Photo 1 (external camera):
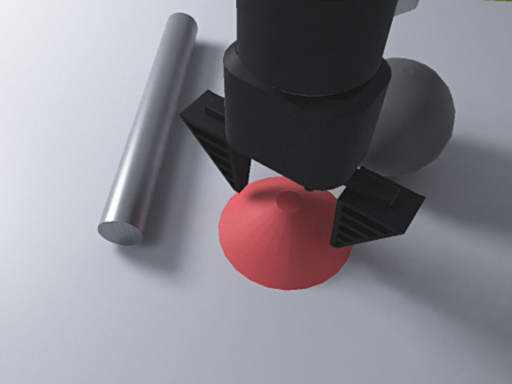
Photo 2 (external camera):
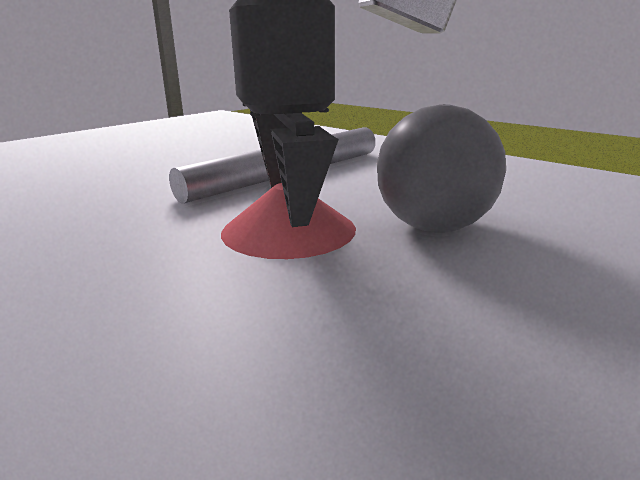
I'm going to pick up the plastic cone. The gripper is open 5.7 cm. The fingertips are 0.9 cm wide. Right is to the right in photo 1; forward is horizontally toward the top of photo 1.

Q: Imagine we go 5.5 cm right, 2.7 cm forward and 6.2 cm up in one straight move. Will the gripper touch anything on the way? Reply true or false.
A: false
